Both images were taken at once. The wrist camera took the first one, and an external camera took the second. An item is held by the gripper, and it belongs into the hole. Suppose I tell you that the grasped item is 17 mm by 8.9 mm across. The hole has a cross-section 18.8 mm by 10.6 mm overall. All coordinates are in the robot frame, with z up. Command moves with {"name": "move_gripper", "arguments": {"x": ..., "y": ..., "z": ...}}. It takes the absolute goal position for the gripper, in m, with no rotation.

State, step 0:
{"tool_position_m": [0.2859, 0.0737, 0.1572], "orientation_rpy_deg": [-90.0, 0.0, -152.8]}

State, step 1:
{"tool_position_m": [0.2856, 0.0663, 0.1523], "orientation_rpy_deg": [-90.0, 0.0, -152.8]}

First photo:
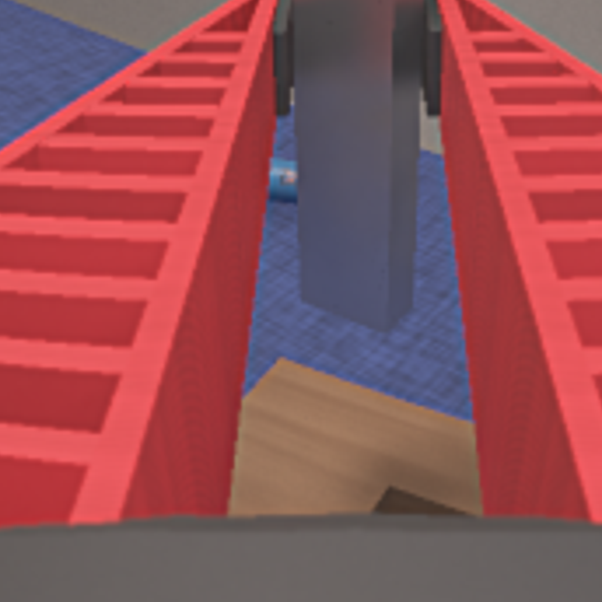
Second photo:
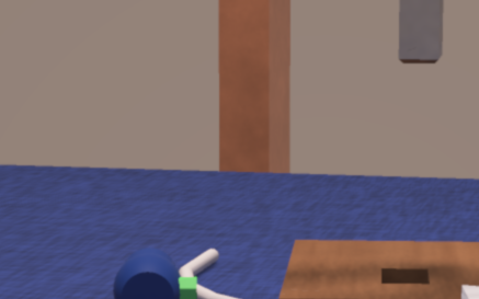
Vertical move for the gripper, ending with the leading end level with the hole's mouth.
{"name": "move_gripper", "arguments": {"x": 0.2856, "y": 0.0663, "z": 0.1059}}
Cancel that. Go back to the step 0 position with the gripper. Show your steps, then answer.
Now at [0.2856, 0.0663, 0.1523]
Move by [0.0003, 0.0074, 0.0049]
x: 0.2856 + 0.0003 = 0.2859
y: 0.0663 + 0.0074 = 0.0737
z: 0.1523 + 0.0049 = 0.1572
Final answer: {"name": "move_gripper", "arguments": {"x": 0.2859, "y": 0.0737, "z": 0.1572}}
